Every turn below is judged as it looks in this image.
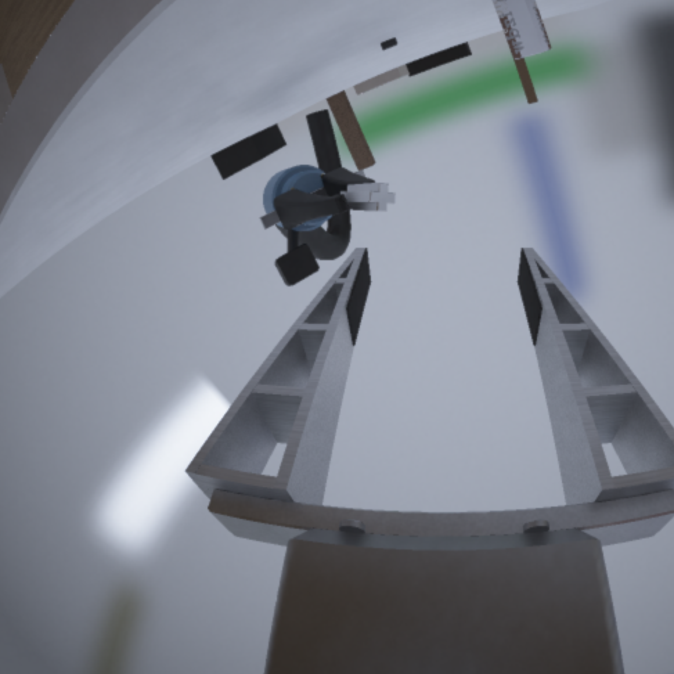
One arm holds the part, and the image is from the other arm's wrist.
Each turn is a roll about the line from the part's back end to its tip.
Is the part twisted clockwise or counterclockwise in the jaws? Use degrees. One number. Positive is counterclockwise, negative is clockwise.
-28
